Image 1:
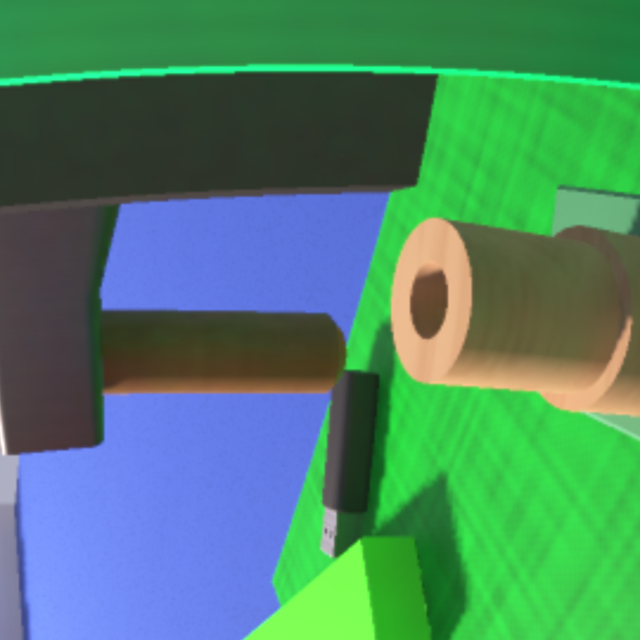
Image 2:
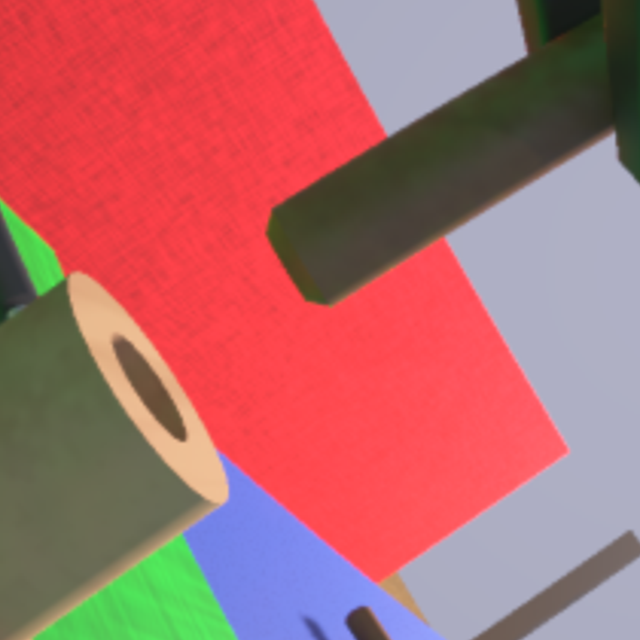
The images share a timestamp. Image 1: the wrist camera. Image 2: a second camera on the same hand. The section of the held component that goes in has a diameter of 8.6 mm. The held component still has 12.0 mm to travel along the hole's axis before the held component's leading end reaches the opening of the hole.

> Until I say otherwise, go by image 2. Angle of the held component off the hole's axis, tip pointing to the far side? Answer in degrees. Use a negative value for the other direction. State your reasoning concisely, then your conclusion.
Tip at x=285, y=268
20 mm back along its center line: x=513, y=128
If it were straight, that would be at x=510, y=119
The difference has a component of 1.6 px to the far side
At about 1.96 px/mm, that's 1.6 / 1.96 = 0.8 mm
Its tail end leans asin(0.8 / 20) = 2° that way, so its tip points to the near side
=> -2
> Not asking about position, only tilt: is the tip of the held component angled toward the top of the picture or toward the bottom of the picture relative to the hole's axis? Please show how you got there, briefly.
Tip at x=285, y=268
20 mm back along its center line: x=513, y=128
If it were straight, that would be at x=510, y=119
The difference has a component of 8.8 px toward the bottom of the picture
At about 13.28 px/mm, that's 8.8 / 13.28 = 0.7 mm
Its tail end leans asin(0.7 / 20) = 2° that way, so its tip points toward the top of the picture
=> up
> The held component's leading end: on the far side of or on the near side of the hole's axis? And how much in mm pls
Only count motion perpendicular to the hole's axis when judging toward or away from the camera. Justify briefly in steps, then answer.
Image 2: tip at x=285, y=268, hole at x=149, y=387
Image 1: tip at x=336, y=353, hole at x=428, y=300
Let g be the gap along the axis, d the offset away from image 2's camera, and s the offset downward in image 2
s ≈ -1.5 mm
In image 2 it looks 13.2 mm out along the axis: 0.98 g + 0.22 d = 13.2
In image 1 it looks 6.6 mm across the axis (down is positive): 0.99 d + 0.14 s = 6.6
Solving: g = 11.9 mm, d = 6.9 mm
=> far side, 6.9 mm
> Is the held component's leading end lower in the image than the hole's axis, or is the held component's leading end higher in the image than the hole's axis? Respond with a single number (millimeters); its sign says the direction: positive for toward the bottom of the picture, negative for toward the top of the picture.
-1.5
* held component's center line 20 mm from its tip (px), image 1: x=152, y=351
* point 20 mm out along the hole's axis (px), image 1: x=262, y=285
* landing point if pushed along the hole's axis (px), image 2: x=154, y=358
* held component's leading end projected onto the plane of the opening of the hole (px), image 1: x=433, y=360
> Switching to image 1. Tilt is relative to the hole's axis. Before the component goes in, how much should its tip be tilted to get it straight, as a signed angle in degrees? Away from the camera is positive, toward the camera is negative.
+2°
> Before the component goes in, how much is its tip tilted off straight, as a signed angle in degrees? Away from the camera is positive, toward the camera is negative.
-2°
